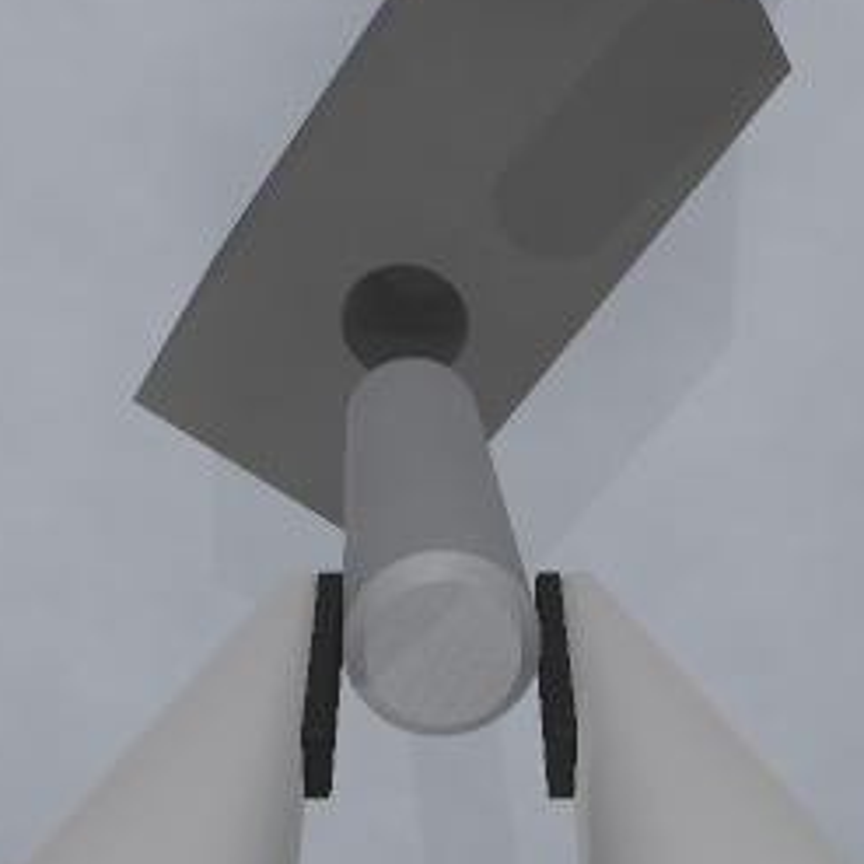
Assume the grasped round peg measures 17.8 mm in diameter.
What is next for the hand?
Tilt the grasped round peg's rear end 5° to the left and 13° away from the viewer, pivoting on its tip. Move the grasped round peg 3.9 mm to the left and 1.3 mm toward the viewer. Then guide it straight in.
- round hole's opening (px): (404, 324)
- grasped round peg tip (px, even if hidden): (411, 418)
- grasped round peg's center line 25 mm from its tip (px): (419, 473)
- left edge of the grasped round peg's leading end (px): (362, 407)
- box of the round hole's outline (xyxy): [341, 264, 468, 381]
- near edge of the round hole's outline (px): (417, 266)
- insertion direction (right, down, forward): [0.08, -0.44, 0.89]
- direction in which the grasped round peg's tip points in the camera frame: [-0.05, -0.25, 0.97]
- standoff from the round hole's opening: 26.4 mm
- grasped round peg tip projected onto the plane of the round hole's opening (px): (428, 337)
